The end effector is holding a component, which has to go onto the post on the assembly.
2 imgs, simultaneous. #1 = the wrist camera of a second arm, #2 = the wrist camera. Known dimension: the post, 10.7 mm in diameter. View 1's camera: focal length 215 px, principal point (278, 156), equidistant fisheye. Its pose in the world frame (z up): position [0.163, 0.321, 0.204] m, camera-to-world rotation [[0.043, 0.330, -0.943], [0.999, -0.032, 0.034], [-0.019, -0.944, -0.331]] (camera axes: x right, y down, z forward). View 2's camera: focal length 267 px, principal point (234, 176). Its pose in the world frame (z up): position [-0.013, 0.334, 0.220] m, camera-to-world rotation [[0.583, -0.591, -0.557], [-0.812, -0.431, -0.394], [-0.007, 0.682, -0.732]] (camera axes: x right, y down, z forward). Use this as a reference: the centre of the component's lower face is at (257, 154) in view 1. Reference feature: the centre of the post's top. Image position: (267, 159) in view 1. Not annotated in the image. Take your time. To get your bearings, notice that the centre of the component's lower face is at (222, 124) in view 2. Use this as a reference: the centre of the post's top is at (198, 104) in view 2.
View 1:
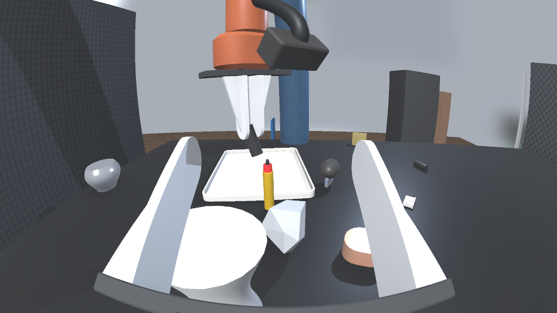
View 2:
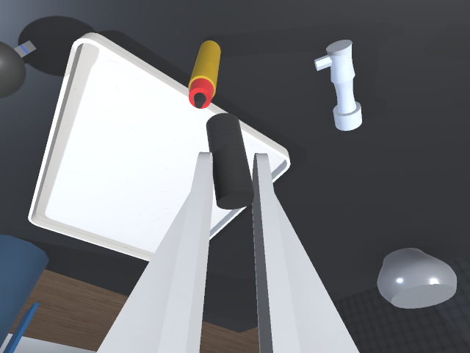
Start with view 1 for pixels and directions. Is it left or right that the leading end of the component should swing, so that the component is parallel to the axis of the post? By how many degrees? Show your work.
Leading end at (257, 154)
20 mm back along its center line: (251, 137)
If it were straight, that would be at (256, 137)
The difference has a component of 5.6 px left
At about 0.91 px/mm, that's 5.6 / 0.91 = 6.2 mm
Its back end leans asin(6.2 / 20) = 18° that way, so its leading end points right
Final answer: left, 18°
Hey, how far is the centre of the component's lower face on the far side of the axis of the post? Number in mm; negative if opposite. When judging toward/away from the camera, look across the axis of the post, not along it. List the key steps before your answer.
View 1: leading end at (257, 154), post at (267, 159)
View 2: leading end at (222, 124), post at (198, 104)
Let g be the gap along the axis, d the offset away from view 1's camera, and s the offset to the right in view 1
s ≈ -11.0 mm
In view 1 it looks 5.8 mm out along the axis: 0.94 g + 0.34 d + 0.01 s = 5.8
In view 2 it looks 4.9 mm out along the axis: 0.48 g + 0.84 d - 0.25 s = 4.9
Solving: g = 6.8 mm, d = -1.3 mm
Final answer: -1.3
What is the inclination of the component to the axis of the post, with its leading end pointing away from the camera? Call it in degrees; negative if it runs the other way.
-10
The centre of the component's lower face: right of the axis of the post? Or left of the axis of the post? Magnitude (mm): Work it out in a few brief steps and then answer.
Leading end at (257, 154), post at (267, 159)
Gap along the axis ≈ 6.9 mm
Pushed straight on, it lands at (257, 160)
Its miss has a component of 9.7 px left
Scale that way ≈ 0.89 px/mm
Offset = 9.7 / 0.89 = 10.9 mm
Final answer: left, 10.9 mm
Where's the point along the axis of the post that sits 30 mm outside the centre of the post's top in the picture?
(266, 133)
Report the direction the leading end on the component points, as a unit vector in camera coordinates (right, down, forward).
[0.33, 0.93, 0.18]
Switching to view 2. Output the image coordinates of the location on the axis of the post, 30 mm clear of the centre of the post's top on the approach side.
(188, 149)
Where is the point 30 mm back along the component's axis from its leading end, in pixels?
(234, 190)
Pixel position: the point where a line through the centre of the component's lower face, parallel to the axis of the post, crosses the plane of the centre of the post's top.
(223, 115)
